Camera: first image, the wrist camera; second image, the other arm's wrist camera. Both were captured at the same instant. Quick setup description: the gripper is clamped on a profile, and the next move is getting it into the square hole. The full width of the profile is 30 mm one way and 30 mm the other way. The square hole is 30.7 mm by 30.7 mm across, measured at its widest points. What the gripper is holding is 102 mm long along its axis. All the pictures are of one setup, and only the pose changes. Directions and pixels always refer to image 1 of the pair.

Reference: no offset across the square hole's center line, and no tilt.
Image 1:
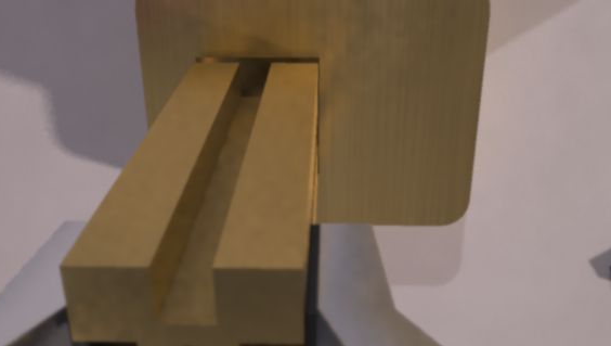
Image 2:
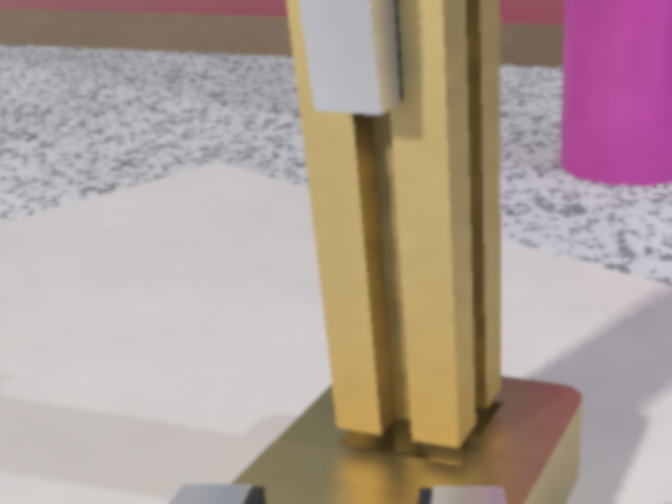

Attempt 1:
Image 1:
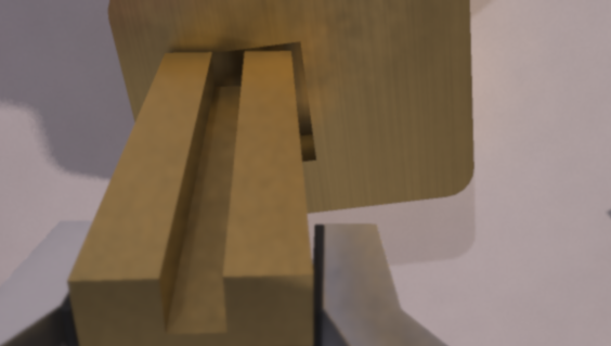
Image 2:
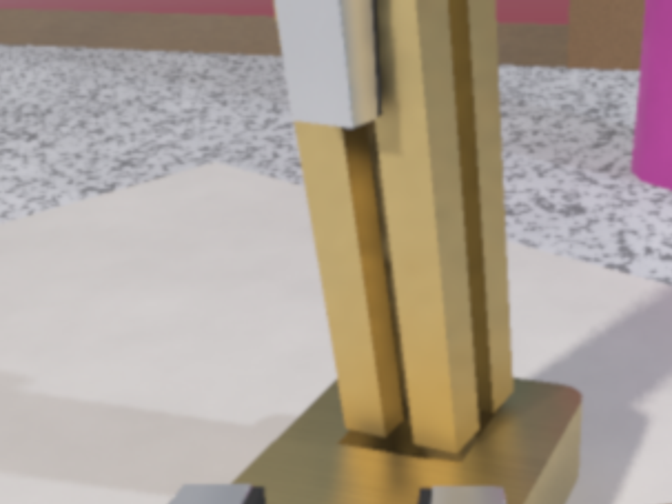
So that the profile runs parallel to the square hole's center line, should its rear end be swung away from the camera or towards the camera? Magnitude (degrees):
1° towards
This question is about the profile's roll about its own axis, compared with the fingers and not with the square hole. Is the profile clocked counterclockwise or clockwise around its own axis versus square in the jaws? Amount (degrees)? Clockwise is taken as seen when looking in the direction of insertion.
0°
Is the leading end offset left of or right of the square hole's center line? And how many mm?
3.9 mm left
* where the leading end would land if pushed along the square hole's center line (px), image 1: (232, 110)

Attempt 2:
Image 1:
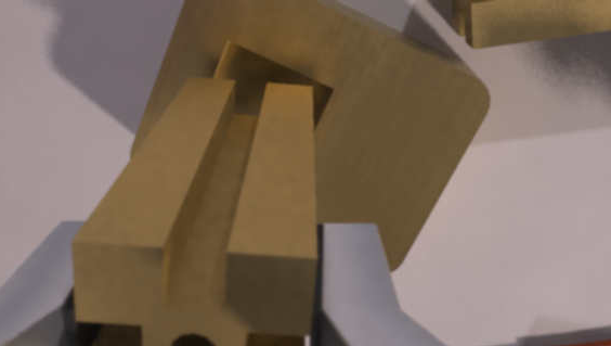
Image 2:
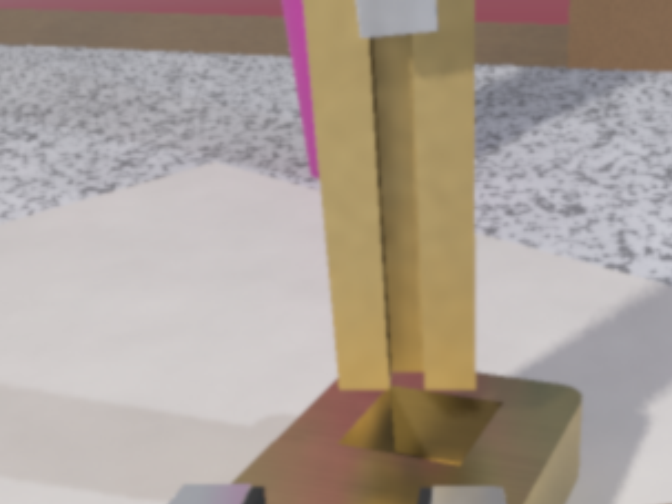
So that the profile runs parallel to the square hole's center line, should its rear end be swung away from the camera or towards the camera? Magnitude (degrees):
1° away
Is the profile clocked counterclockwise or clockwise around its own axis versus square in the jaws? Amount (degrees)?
5° clockwise
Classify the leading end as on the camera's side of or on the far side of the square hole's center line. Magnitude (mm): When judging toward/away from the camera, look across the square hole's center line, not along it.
2.3 mm to the far side
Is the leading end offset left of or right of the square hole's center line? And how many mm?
1.1 mm left
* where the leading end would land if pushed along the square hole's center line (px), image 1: (253, 123)
